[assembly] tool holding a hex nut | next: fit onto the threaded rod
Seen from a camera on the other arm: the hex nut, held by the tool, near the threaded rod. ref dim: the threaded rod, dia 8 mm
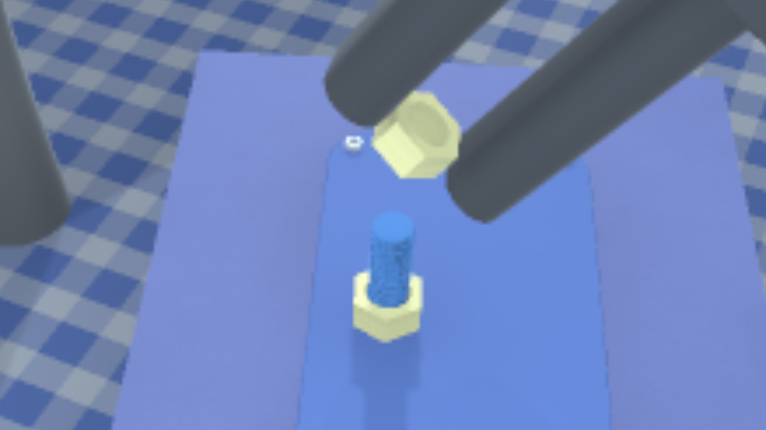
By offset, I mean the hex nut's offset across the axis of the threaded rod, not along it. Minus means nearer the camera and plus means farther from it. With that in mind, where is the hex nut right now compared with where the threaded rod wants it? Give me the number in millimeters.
+2.2 mm
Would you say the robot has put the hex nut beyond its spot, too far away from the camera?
Yes
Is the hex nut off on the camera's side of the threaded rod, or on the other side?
the other side
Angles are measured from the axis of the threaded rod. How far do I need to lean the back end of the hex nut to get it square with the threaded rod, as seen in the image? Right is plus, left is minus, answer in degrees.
-33.8°
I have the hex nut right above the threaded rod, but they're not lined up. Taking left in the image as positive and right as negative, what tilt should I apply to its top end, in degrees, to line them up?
33.8°
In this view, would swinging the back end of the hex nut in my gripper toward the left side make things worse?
No
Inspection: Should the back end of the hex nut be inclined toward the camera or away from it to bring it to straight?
The back end should be inclined 5.7° away from the camera.
